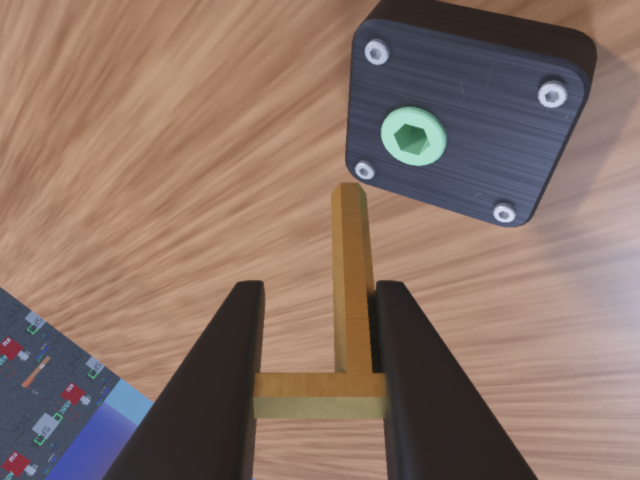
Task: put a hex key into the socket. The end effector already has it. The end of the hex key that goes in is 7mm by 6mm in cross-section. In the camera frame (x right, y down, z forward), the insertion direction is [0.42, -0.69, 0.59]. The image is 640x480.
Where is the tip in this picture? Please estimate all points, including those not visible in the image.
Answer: (348, 192)
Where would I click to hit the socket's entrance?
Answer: (411, 139)
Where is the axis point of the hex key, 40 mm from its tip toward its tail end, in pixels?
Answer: (358, 379)
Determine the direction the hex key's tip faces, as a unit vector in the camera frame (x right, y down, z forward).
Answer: [0.00, -0.75, 0.67]
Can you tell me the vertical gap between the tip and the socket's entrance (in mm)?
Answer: 12.5 mm
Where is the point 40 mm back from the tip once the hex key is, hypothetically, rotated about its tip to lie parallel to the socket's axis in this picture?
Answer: (247, 359)
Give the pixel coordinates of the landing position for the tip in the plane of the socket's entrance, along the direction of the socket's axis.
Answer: (371, 154)
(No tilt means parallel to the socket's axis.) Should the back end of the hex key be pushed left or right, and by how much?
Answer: Left, 23°
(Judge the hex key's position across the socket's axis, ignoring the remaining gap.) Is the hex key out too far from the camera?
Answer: Yes
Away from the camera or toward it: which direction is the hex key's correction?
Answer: Toward the camera.
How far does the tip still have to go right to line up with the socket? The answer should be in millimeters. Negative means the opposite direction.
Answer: +5.6
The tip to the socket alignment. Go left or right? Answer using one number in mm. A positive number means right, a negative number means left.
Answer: +5.6
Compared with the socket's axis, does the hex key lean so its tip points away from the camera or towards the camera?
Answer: away
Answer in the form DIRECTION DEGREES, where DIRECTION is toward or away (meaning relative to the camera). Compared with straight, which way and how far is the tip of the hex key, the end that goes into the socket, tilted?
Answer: away 9
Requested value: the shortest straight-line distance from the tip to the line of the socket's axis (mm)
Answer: 10.4 mm
